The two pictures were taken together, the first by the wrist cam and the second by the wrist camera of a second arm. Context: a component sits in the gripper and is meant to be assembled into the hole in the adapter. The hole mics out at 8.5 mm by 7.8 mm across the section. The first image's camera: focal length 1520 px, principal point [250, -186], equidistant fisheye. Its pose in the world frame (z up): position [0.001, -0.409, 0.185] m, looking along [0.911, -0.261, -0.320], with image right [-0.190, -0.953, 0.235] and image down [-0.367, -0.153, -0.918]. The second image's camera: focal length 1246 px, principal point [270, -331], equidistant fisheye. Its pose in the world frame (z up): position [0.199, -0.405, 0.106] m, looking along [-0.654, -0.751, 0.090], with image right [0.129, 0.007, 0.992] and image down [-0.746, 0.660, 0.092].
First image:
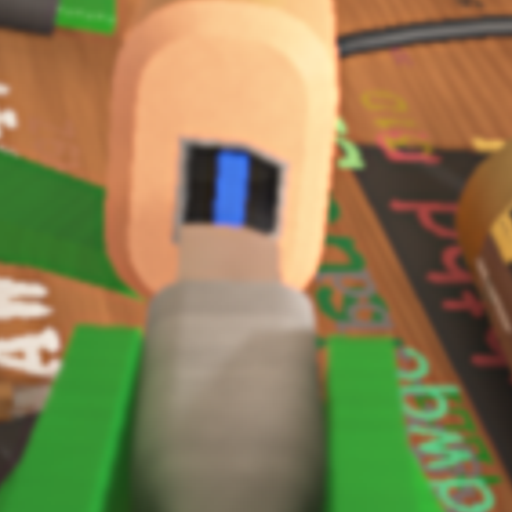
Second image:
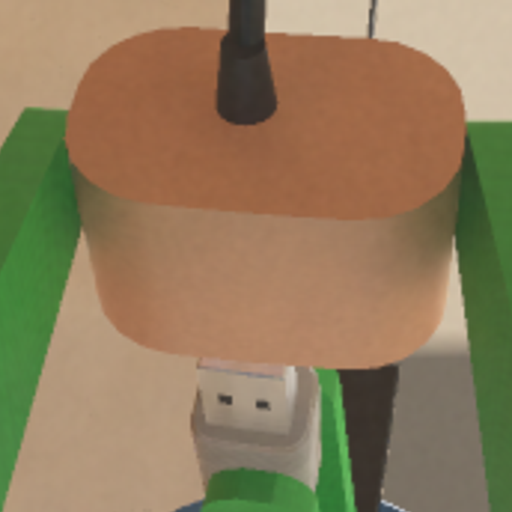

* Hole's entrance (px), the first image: [230, 195]
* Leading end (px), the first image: [229, 272]
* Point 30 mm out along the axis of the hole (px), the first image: [206, 388]
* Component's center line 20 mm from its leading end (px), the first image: [229, 415]
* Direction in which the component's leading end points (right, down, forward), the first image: [-0.01, -0.17, 0.99]
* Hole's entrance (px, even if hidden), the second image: [257, 275]
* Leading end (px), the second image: [248, 340]
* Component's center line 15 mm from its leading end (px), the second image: [256, 413]
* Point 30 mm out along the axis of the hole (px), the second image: [267, 442]
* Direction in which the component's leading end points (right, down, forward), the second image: [-0.04, -0.88, -0.48]
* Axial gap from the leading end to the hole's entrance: 11.2 mm
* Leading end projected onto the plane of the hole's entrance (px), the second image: [242, 268]
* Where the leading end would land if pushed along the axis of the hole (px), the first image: [236, 210]
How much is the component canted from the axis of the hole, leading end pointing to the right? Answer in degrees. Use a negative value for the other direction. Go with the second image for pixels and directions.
-0.9
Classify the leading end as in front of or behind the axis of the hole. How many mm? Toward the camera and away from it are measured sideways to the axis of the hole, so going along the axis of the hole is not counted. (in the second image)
0.8 mm behind
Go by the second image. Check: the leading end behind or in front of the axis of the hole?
Behind
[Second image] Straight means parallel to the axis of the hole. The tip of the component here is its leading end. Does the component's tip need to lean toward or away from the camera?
It needs to lean away from the camera.
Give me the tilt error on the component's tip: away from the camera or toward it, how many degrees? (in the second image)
Toward the camera, 2.8°
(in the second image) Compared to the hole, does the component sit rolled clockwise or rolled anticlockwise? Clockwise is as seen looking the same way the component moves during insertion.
Anticlockwise
